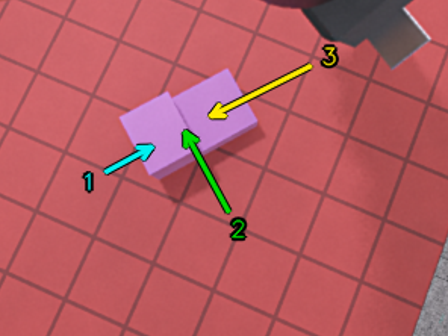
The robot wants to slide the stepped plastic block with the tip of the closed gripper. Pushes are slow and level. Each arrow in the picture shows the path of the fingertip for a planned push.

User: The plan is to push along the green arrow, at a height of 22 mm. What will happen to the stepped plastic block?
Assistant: It slides along with almost no turn.
